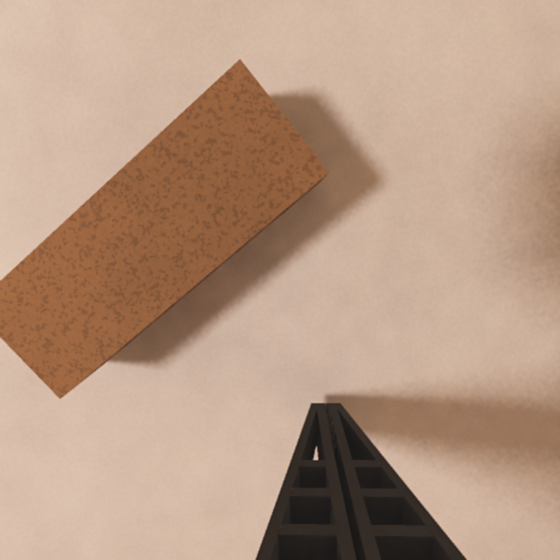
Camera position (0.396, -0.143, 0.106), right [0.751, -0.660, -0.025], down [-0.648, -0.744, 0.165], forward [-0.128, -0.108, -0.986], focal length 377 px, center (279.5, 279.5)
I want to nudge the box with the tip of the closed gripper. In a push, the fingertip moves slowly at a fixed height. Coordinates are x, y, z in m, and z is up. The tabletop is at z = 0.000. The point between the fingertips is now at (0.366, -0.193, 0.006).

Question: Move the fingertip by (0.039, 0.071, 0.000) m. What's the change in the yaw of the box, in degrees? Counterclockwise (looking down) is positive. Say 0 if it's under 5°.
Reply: 31

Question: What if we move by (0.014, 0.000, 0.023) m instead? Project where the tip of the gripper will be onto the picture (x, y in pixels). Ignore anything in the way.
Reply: (384, 437)
